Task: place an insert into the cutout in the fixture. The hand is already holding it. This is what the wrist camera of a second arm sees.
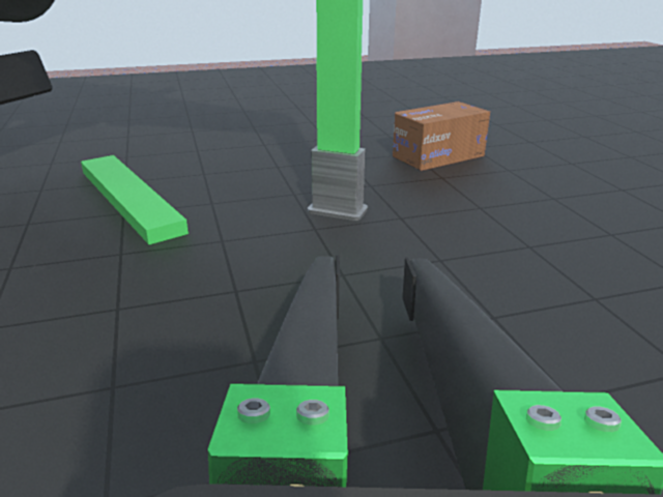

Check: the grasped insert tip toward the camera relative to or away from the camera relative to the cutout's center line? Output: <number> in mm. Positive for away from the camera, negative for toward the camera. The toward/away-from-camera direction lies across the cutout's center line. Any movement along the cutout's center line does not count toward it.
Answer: 0.0

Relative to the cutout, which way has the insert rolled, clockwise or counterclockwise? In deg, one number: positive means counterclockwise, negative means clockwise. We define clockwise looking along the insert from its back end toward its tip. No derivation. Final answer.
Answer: 0

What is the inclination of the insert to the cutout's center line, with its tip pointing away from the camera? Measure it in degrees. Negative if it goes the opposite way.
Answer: 0

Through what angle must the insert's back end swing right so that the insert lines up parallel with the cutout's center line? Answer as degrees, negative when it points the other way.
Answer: 0
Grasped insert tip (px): [338, 149]
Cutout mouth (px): [338, 149]
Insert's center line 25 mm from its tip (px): [338, 91]
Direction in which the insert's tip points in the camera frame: [0.00, 0.88, 0.48]
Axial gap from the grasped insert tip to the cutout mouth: 0.1 mm
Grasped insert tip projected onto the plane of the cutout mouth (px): [338, 149]
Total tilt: 0°
